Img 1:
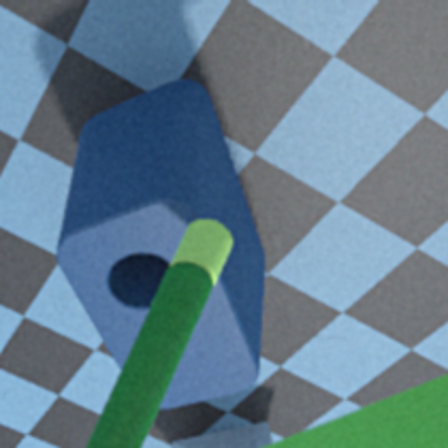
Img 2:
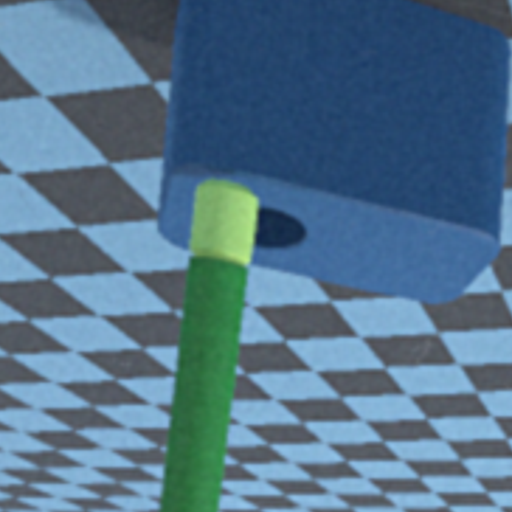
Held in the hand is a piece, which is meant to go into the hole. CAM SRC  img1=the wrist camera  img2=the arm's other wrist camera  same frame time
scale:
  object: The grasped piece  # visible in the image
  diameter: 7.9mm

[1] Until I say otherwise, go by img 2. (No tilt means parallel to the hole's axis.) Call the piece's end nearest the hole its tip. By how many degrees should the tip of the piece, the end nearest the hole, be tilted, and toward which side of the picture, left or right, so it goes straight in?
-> 2.3° to the left
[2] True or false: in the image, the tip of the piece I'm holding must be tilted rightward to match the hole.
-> False
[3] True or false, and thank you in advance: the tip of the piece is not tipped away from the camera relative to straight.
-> True
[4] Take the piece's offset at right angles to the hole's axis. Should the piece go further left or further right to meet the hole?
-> right
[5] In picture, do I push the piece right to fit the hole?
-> Yes
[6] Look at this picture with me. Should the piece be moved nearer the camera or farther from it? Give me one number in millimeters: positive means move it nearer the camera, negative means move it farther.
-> -16.2 mm
